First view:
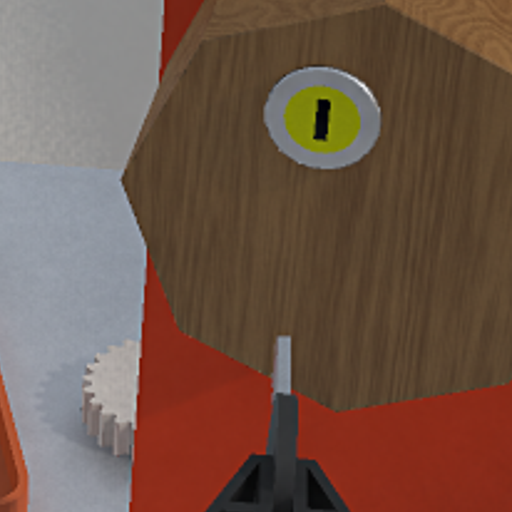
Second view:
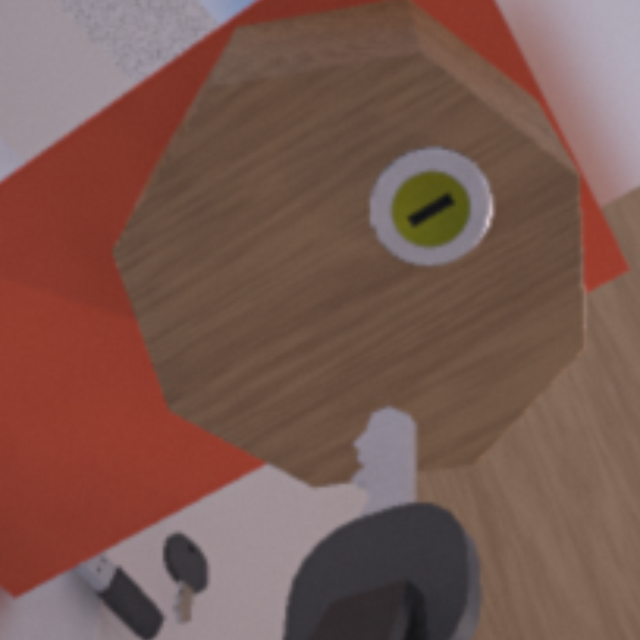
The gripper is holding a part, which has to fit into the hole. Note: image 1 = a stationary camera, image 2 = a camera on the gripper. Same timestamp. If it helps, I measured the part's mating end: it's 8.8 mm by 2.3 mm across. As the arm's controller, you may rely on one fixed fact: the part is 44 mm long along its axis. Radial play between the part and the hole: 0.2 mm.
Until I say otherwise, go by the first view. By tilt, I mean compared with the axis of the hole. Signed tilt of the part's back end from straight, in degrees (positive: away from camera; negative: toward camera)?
+7°

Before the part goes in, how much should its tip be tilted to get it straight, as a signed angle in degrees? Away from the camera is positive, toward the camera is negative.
+7°

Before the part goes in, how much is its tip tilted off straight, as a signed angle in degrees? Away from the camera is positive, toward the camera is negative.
-7°

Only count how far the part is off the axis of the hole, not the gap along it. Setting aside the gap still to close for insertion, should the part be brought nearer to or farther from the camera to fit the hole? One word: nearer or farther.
nearer

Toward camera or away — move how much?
12.7 mm toward the camera.

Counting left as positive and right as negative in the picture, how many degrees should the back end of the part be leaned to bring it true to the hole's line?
10°

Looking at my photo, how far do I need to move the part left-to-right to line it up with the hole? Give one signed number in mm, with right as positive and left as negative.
-4.0 mm
